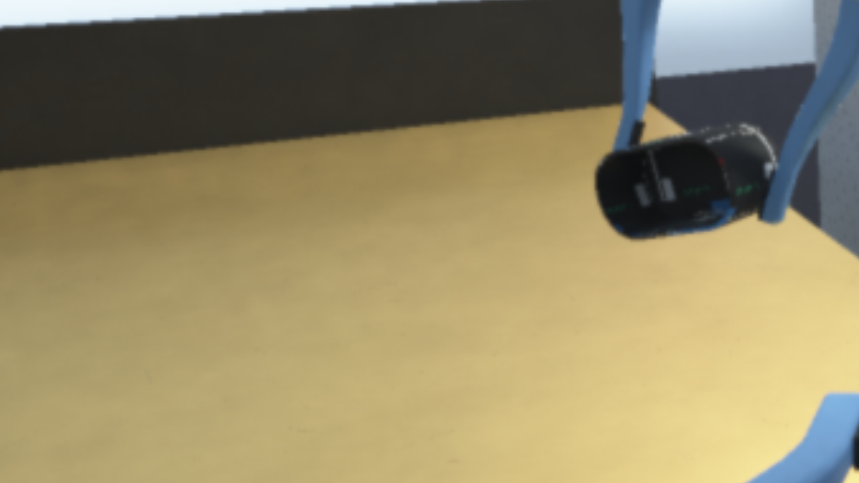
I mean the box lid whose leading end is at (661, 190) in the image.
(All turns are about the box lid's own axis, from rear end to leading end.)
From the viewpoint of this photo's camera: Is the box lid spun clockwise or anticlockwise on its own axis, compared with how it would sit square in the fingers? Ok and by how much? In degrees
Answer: anticlockwise, 24°
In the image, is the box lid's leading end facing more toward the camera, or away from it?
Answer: toward
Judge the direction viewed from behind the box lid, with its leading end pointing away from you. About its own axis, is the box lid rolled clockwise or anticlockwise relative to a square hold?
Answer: clockwise
